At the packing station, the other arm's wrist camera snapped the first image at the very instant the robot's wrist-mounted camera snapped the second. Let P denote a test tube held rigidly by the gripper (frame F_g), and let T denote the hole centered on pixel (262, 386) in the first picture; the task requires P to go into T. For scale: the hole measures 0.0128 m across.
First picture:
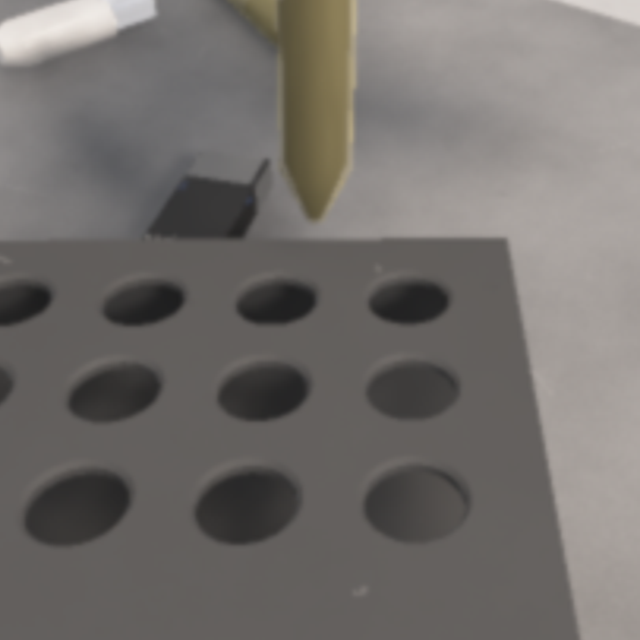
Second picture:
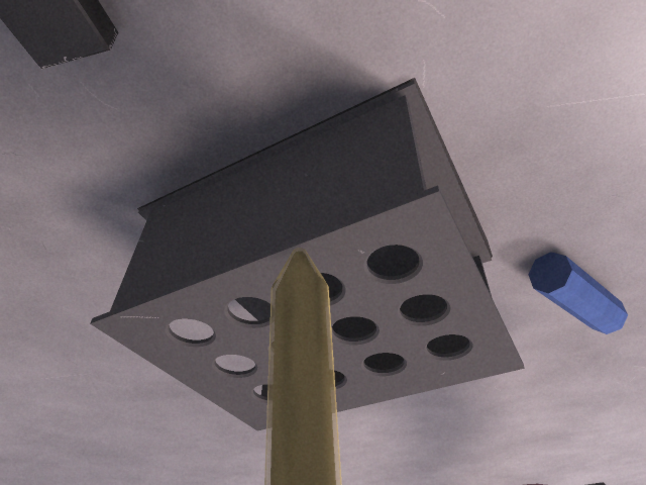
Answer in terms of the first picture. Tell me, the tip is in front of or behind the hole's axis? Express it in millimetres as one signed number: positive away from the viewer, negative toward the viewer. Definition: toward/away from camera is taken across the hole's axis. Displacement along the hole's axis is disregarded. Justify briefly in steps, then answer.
The first picture: tip at (314, 219), hole at (262, 386)
The second picture: tip at (299, 252), hole at (354, 331)
Let g be the gap along the axis, d the offset away from the first picture's camera, and s the offset to the right in the first picture
s ≈ 9.6 mm
In the first picture it looks 26.9 mm out along the axis: 0.76 g + 0.65 d - 0.03 s = 26.9
In the second picture it looks -17.7 mm out along the axis: 0.83 g - 0.47 d - 0.29 s = -17.7
Solving: g = 3.4 mm, d = 37.8 mm
=> 37.8

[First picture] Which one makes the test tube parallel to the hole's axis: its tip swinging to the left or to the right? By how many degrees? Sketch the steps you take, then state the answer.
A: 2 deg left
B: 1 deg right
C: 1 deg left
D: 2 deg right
Tip at (314, 219)
30 mm back along its center line: (315, 60)
If it were straight, that would be at (307, 55)
The difference has a component of 7.8 px to the right
At about 6.44 px/mm, that's 7.8 / 6.44 = 1.2 mm
Its tail end leans asin(1.2 / 30) = 2° that way, so its tip points to the left
=> D

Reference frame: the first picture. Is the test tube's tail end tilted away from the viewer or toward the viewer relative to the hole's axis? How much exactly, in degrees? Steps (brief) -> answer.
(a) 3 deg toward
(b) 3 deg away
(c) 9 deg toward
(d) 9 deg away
If it were straight, the test tube would be seen about 58° from end-on
It's seen about 55° from end-on
Its tail end leans 58 - 55 = 3° toward the viewer, so its tip points away from the viewer
=> a

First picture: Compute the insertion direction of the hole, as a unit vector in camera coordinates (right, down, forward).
[-0.01, 0.86, 0.51]

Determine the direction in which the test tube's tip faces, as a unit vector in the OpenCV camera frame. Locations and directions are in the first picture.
[-0.05, 0.83, 0.55]

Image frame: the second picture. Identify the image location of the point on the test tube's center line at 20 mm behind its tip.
(300, 328)

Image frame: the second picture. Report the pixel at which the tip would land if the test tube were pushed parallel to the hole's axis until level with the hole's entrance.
(300, 241)

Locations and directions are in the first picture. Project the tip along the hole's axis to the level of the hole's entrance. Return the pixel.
(315, 236)
